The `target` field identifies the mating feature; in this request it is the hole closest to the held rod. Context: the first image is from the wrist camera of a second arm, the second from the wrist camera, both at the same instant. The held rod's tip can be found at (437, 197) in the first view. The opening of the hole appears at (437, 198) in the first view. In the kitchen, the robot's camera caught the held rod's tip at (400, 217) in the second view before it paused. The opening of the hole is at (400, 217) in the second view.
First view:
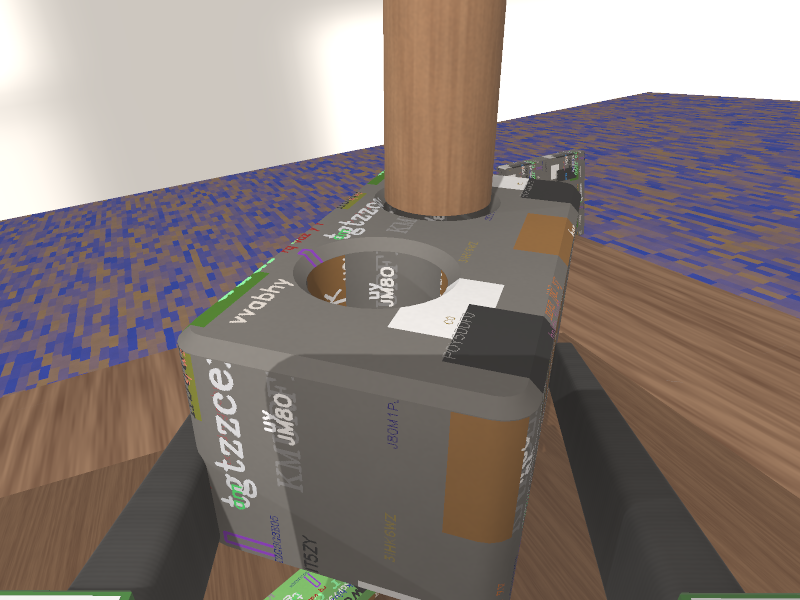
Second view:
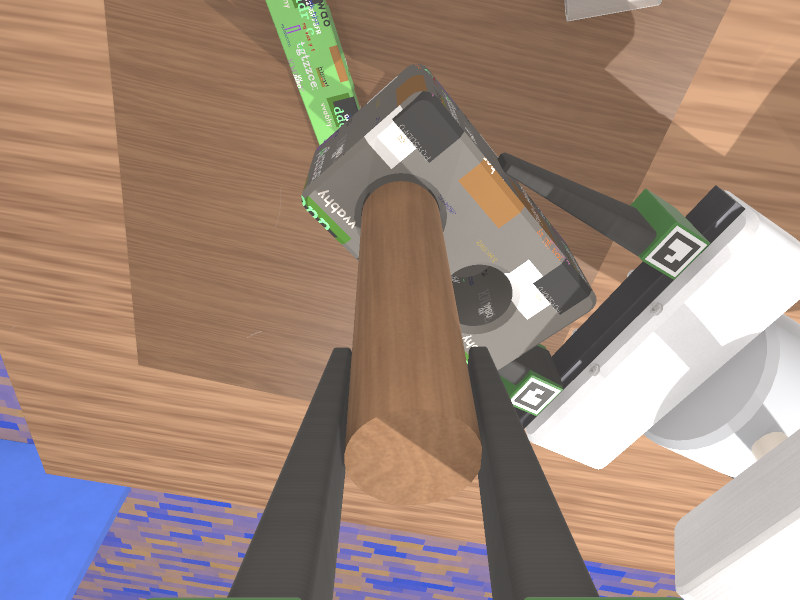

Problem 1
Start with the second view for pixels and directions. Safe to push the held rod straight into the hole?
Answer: Yes. It's lined up and straight, so guide it straight in.
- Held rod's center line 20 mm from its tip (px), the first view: (440, 102)
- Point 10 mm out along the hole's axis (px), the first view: (439, 153)
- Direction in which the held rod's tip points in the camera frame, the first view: [0.00, 0.88, 0.48]
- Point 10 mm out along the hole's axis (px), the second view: (401, 232)
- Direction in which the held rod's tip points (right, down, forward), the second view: [-0.02, -0.54, 0.84]
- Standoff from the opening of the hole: 0 mm
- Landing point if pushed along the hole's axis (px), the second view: (400, 217)
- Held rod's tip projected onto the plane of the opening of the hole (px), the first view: (437, 198)
